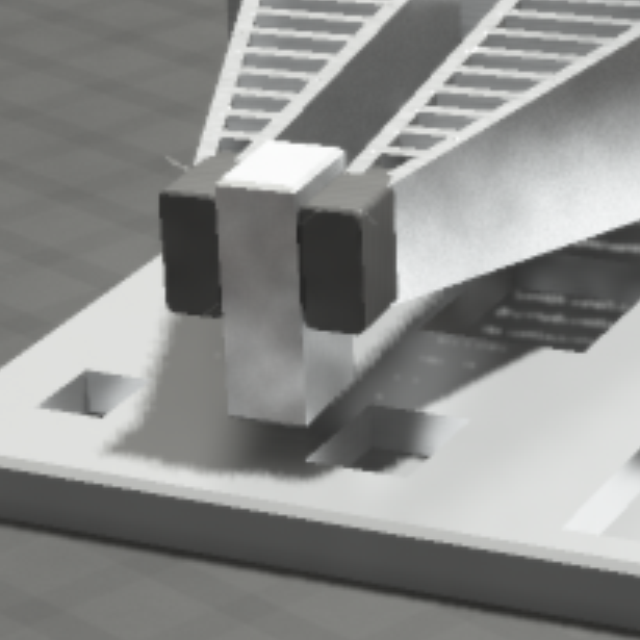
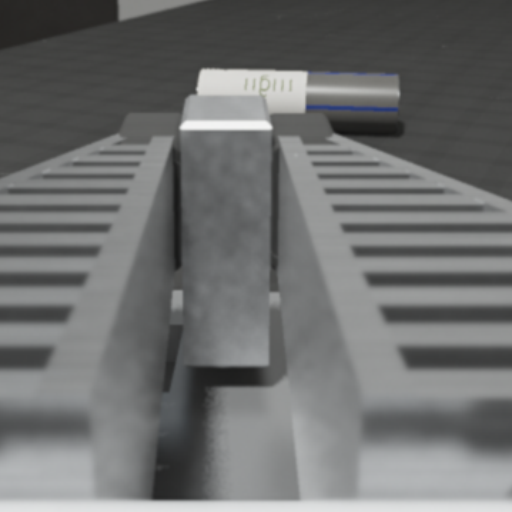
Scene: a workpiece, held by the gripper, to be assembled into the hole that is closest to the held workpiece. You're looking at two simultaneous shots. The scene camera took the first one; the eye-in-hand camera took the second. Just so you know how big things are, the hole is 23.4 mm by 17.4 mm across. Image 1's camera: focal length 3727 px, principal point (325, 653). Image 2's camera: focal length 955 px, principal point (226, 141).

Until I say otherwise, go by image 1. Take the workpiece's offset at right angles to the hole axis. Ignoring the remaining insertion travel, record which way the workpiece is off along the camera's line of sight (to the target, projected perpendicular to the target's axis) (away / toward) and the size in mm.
Away, 8.7 mm

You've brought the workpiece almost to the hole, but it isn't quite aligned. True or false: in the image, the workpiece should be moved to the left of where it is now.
False

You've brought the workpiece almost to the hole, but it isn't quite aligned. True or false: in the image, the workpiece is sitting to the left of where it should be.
True

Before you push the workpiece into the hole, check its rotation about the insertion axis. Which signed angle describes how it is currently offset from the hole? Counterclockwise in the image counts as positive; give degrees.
+3°
